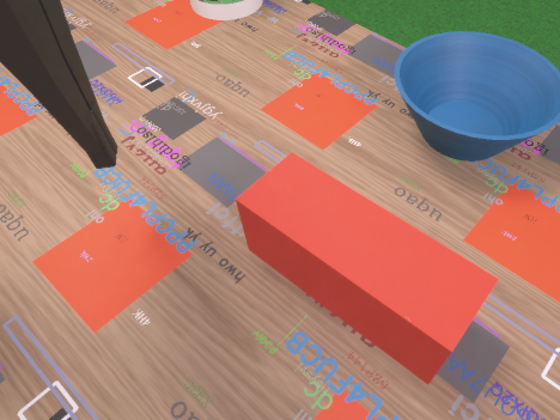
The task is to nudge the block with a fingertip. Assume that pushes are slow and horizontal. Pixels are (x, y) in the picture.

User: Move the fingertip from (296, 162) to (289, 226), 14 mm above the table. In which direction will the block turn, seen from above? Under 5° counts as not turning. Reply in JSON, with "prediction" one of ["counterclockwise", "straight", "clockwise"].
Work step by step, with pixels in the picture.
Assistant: In the picture, it goes mostly down.
The center of mass is at (356, 262). Projected to the push's height, it's at (355, 271).
The push's line passes left of the center of mass.
Pushing down, left of the center of mass, turns it counterclockwise.
Answer: {"prediction": "counterclockwise"}
